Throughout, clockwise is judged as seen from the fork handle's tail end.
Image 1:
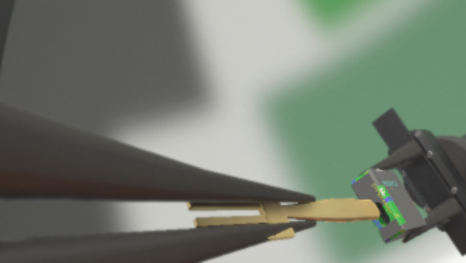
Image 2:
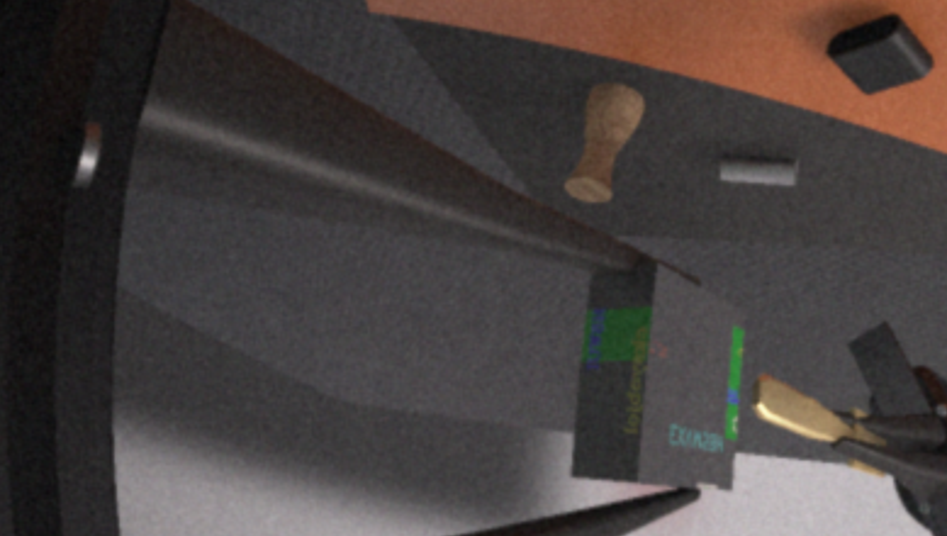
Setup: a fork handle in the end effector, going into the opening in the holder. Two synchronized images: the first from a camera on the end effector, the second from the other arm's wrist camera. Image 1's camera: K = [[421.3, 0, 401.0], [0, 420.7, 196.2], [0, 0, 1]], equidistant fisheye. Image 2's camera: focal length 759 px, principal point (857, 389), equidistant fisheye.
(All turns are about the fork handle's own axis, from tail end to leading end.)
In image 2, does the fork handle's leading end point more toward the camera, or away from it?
toward

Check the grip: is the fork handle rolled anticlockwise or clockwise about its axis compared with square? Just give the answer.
anticlockwise
